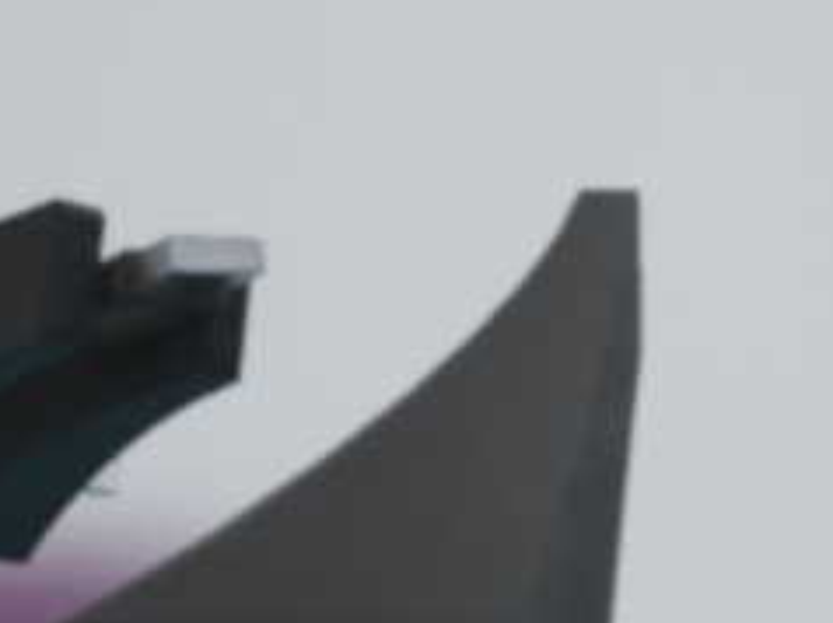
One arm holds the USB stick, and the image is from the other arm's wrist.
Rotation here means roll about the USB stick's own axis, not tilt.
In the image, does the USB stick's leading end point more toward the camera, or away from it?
toward

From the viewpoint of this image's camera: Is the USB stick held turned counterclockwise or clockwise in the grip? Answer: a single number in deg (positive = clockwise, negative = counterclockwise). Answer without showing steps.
-12

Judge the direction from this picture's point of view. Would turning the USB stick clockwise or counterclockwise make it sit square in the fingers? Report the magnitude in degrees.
12 degrees clockwise
